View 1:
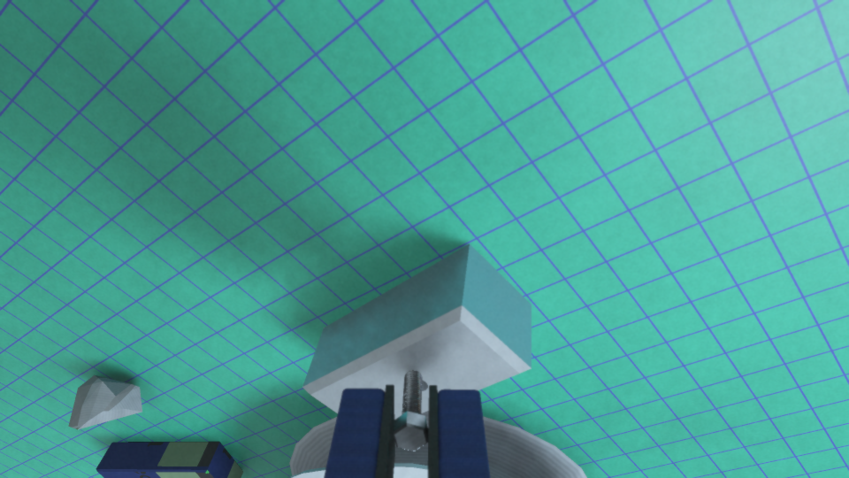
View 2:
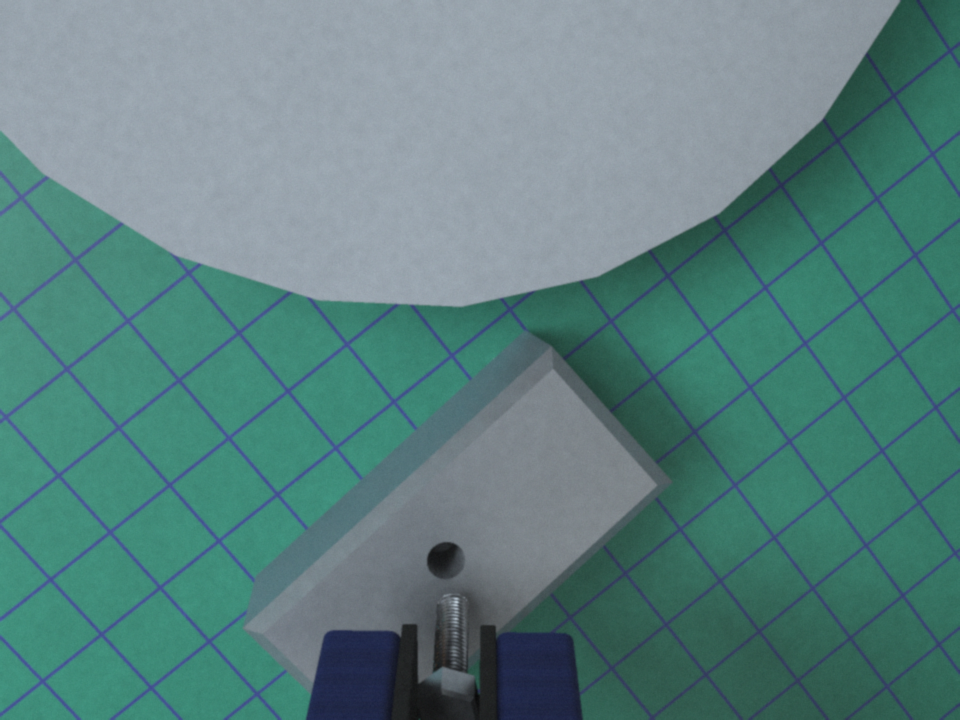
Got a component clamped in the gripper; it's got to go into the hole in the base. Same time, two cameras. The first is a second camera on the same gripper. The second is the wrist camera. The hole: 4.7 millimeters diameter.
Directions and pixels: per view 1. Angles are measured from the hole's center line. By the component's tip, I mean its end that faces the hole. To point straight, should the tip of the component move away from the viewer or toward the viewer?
toward
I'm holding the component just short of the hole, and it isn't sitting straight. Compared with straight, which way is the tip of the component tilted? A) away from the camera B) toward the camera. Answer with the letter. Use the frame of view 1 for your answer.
A
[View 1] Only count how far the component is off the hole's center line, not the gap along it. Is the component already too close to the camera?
Yes
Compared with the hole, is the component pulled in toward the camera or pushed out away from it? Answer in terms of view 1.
Pulled in
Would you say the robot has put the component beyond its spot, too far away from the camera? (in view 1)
No
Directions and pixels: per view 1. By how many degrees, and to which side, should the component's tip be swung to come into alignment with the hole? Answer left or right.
5 degrees, right
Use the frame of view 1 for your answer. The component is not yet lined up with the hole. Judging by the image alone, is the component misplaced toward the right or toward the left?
Toward the left
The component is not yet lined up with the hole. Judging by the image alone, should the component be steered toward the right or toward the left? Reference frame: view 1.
Toward the right
